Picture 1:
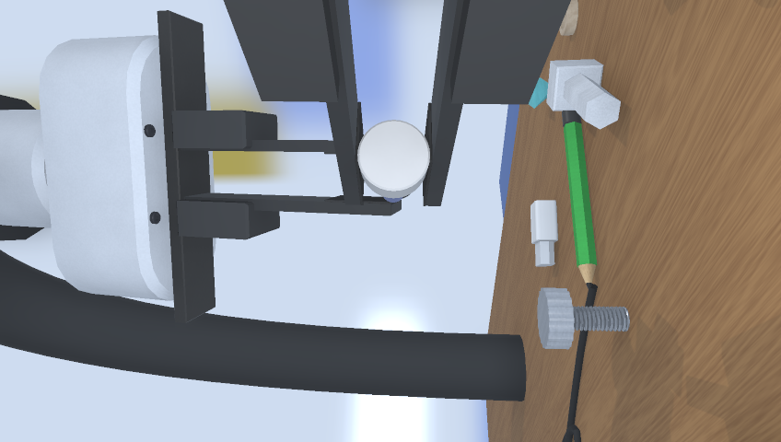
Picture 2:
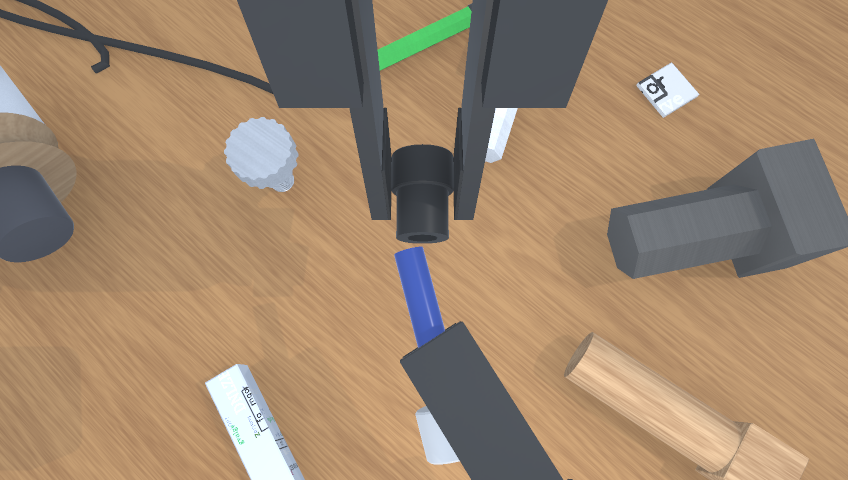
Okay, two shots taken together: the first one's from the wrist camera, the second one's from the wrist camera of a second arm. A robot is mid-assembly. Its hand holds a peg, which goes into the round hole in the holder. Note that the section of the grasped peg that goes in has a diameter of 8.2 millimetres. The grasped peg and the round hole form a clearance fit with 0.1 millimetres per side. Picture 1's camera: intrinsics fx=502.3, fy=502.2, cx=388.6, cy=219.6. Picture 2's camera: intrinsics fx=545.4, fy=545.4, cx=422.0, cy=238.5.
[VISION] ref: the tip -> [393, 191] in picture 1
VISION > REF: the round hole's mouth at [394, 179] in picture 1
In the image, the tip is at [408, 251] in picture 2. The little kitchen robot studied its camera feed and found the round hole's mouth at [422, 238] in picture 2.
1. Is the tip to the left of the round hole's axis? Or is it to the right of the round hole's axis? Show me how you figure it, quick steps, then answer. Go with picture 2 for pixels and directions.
Tip at [408, 251], round hole at [422, 238]
Gap along the axis ≈ 3.6 mm
Pushed straight in, it lands at [408, 238]
Its miss has a component of 13.9 px to the left
Scale that way ≈ 3.65 px/mm
Offset = 13.9 / 3.65 = 3.8 mm
=> Left

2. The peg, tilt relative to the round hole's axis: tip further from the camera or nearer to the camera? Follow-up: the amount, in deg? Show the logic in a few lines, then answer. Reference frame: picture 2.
If it were straight, the peg would be seen about 79° from end-on
It's seen about 81° from end-on
Its back end leans 81 - 79 = 2° further from the camera, so its tip points nearer to the camera
=> 2 degrees nearer

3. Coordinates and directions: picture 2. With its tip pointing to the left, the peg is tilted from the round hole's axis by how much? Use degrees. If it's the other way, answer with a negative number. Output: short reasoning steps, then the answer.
Tip at [408, 251]
20 mm back along its center line: [427, 322]
If it were straight, that would be at [408, 325]
The difference has a component of 19.3 px to the right
At about 3.77 px/mm, that's 19.3 / 3.77 = 5.1 mm
Its back end leans asin(5.1 / 20) = 15° that way, so its tip points to the left
=> 15

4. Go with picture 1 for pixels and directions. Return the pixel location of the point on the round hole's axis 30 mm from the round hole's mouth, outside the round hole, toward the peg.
[389, 186]

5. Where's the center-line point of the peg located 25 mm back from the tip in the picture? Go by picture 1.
[393, 177]

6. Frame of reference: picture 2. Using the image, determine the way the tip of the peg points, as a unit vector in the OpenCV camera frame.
[-0.26, -0.95, 0.17]

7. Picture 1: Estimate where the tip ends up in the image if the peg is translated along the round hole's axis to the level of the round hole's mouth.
[393, 190]
